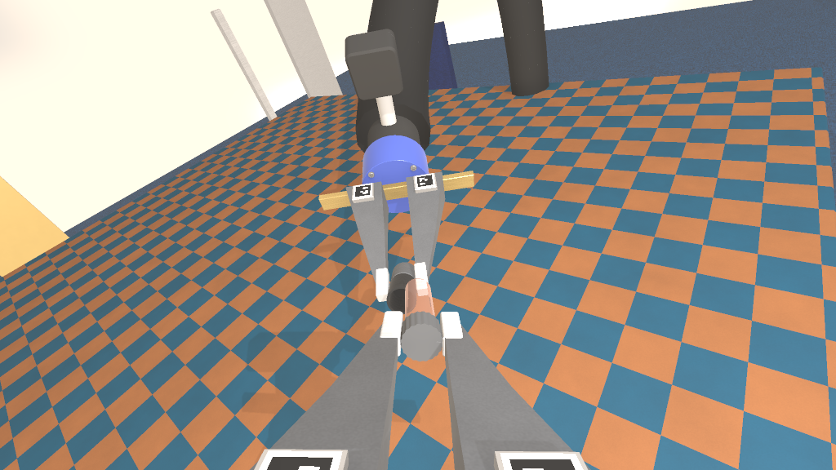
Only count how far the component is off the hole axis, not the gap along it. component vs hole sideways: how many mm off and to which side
8.5 mm, right

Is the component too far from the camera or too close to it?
Too close to the camera, by 21.1 mm.

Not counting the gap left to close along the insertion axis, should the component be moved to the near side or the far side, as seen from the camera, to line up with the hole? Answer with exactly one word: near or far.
far

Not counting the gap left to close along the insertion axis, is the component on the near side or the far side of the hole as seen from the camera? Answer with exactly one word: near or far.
near

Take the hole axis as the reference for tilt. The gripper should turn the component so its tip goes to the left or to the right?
So the tip goes to the right.

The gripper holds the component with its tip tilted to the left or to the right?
The tip is tilted to the left.

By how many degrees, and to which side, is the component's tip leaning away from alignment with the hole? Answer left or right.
2 degrees, left
